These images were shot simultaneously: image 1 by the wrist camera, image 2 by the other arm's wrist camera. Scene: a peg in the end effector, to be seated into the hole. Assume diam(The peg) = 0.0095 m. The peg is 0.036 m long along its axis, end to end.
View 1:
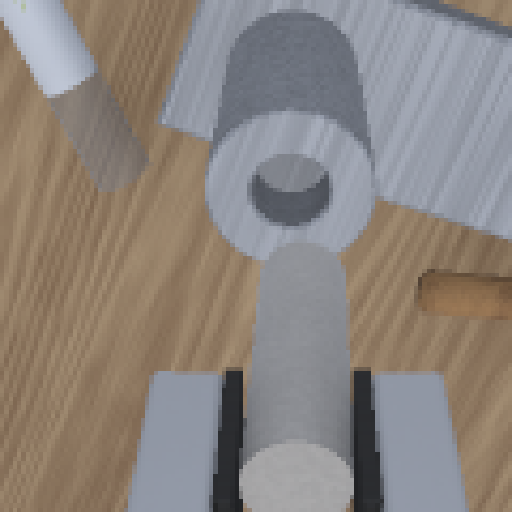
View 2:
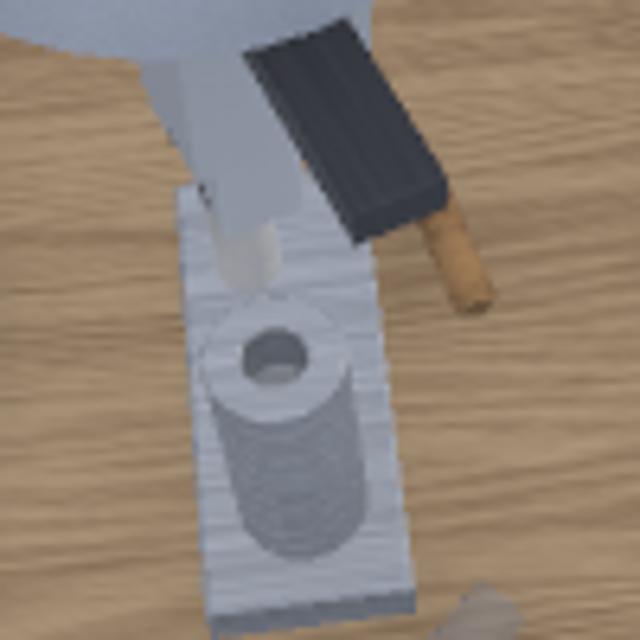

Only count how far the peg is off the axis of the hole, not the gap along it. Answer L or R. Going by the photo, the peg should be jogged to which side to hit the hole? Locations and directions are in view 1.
L
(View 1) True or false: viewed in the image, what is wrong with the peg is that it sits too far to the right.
True
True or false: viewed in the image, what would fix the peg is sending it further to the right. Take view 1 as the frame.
False
